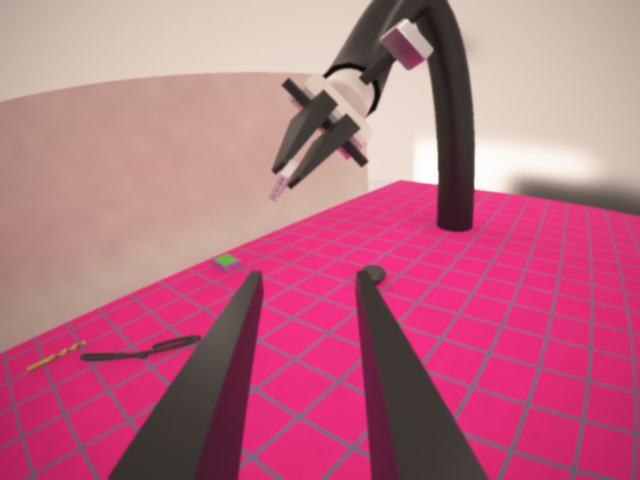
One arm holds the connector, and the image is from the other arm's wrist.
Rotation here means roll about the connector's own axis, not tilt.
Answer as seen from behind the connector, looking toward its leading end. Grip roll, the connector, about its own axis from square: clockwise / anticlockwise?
clockwise
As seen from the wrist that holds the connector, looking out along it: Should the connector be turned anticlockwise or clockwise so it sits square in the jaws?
anticlockwise
